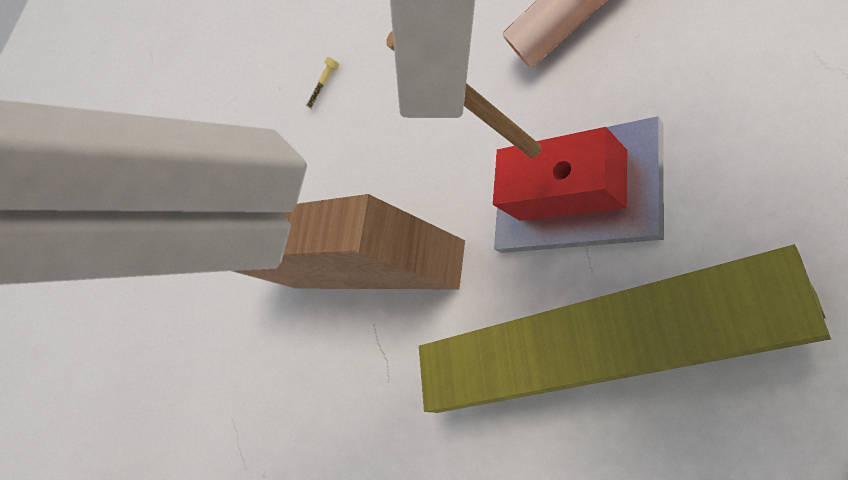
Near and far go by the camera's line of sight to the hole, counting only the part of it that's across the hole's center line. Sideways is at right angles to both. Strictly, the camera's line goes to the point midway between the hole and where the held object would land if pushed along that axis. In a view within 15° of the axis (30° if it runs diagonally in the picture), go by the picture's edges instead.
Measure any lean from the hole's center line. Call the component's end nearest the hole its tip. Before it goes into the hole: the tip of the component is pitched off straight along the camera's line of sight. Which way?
Toward the lens
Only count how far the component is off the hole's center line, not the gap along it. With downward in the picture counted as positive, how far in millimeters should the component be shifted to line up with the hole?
-0.6 mm
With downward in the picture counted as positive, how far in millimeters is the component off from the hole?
+0.6 mm
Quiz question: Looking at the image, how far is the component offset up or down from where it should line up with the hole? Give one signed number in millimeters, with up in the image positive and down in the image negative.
-0.6 mm
